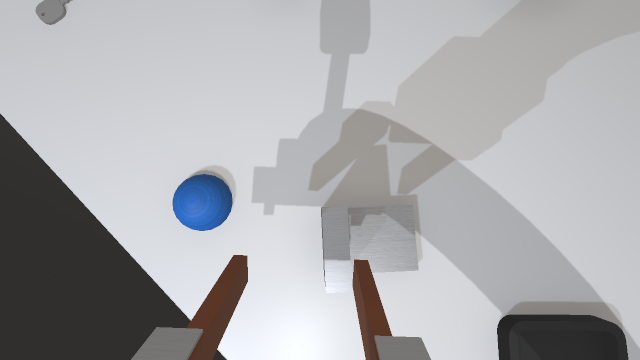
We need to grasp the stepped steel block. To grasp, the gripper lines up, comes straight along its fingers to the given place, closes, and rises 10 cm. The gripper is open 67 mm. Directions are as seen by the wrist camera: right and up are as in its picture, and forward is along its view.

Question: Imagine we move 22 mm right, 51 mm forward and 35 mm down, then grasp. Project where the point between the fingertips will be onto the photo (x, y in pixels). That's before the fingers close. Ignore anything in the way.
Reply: [331, 292]

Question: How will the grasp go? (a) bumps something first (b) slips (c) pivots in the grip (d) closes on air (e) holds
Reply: d

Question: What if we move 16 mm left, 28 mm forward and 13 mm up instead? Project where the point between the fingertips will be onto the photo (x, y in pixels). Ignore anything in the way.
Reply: [281, 240]

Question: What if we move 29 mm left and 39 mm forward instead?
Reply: [267, 253]

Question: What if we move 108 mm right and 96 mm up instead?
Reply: [469, 119]

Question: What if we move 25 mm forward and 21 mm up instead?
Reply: [302, 230]

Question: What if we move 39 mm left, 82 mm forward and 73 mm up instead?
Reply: [264, 163]

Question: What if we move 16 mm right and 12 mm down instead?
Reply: [326, 289]

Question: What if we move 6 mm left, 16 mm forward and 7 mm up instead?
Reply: [293, 252]

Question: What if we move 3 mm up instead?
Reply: [300, 265]
